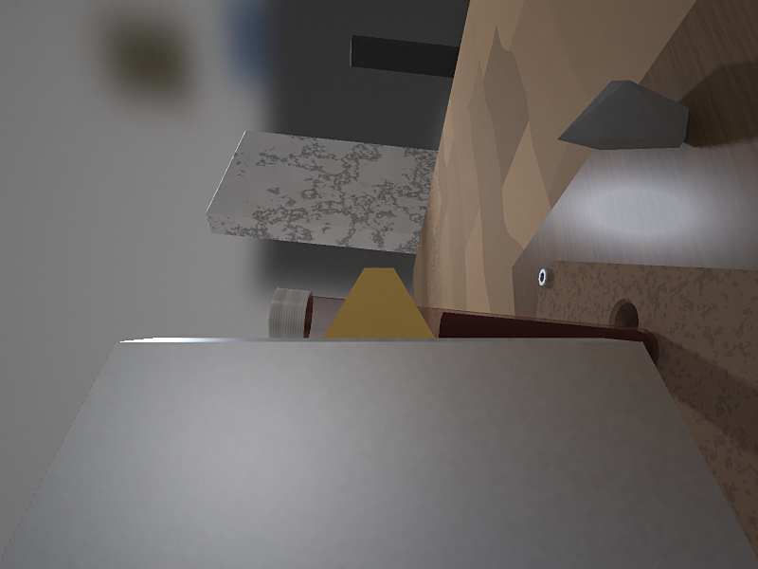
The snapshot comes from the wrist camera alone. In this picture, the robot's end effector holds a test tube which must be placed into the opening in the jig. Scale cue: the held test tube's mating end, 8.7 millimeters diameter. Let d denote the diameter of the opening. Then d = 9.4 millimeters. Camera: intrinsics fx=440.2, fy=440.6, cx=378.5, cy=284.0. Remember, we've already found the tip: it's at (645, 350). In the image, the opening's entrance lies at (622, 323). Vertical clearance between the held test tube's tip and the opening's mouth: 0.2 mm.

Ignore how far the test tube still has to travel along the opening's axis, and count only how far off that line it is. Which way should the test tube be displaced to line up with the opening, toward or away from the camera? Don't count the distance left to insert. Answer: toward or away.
away
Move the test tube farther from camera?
Yes
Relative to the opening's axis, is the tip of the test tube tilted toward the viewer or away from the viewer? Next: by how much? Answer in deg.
0°
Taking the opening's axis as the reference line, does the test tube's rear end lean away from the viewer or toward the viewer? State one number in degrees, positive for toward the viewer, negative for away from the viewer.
0
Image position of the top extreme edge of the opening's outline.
(624, 302)
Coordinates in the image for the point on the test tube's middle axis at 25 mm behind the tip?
(519, 338)
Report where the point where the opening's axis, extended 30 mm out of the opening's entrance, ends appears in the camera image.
(485, 310)
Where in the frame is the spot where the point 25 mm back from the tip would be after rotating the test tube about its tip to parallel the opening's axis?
(519, 338)
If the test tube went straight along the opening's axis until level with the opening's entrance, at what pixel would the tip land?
(646, 350)
